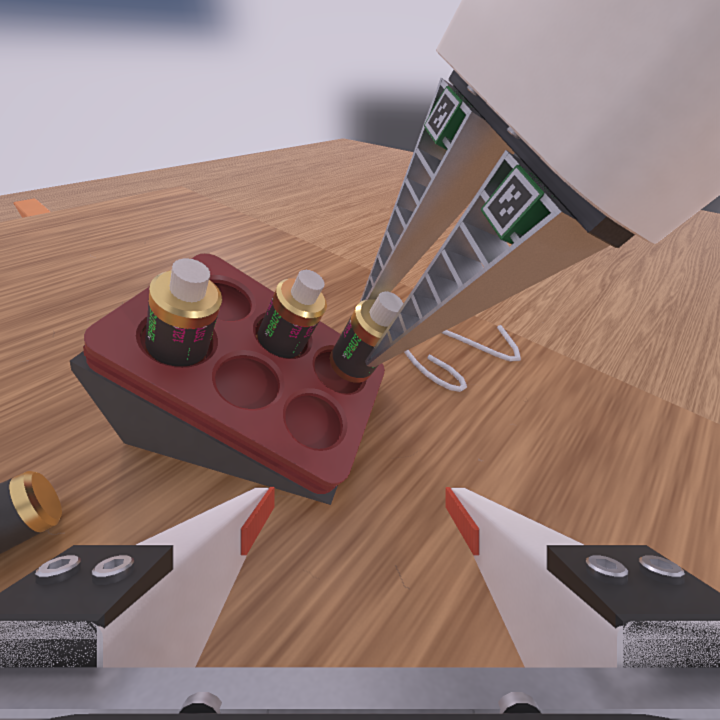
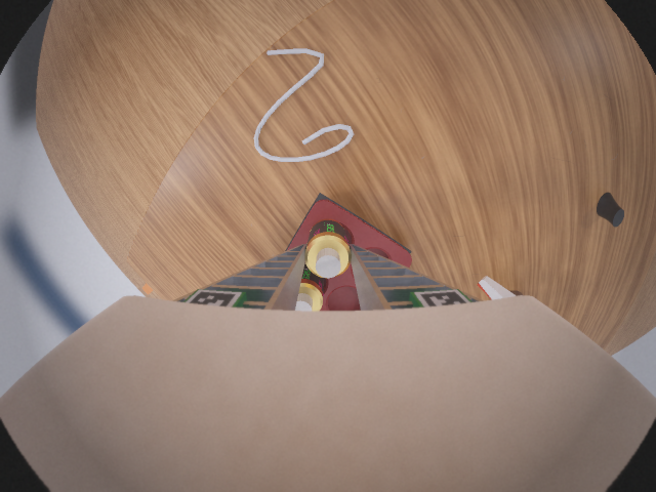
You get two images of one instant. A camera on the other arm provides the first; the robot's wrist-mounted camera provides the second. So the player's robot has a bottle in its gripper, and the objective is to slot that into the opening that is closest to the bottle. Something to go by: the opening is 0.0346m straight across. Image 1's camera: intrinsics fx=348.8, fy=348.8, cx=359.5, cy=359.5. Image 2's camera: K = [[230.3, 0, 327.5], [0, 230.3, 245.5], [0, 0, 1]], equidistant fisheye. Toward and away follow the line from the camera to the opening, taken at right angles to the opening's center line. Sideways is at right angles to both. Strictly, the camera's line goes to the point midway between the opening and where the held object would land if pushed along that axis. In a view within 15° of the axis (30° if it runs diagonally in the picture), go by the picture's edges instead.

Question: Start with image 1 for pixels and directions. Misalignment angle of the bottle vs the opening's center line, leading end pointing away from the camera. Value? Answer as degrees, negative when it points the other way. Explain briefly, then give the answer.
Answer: Leading end at x=350, y=364
50 mm back along its center line: x=383, y=313
If it were straight, that would be at x=389, y=314
The difference has a component of 3.1 px nearer to the camera
At about 1.01 px/mm, that's 3.1 / 1.01 = 3.1 mm
Its tail end leans asin(3.1 / 50) = 4° that way, so its leading end points further from the camera
So: +4
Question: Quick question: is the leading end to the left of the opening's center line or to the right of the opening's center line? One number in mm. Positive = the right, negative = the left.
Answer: +3.4
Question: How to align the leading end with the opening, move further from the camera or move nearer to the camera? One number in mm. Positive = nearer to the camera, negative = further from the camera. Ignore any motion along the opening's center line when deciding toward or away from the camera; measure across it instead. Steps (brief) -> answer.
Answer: Image 1: leading end at x=350, y=364, opening at x=340, y=368
Image 2: leading end at x=327, y=235, opening at x=331, y=243
Let g be the gap along the axis, d the offset away from image 1's camera, and s the offset to the right in image 1
s ≈ 3.4 mm
In image 1 it looks 6.1 mm out along the axis: 0.7 g + 0.72 d - 0.01 s = 6.1
In image 2 it looks -6.9 mm out along the axis: 0.26 g - 0.67 d - 0.69 s = -6.9
Solving: g = 1.3 mm, d = 7.3 mm
So: +7.3
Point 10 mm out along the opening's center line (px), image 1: x=347, y=360
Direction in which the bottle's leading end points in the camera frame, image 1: [-0.39, 0.58, 0.72]
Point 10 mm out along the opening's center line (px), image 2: x=331, y=246
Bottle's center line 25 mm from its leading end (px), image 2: x=327, y=246
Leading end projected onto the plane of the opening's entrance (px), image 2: x=327, y=235
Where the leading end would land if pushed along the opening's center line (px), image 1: x=349, y=365
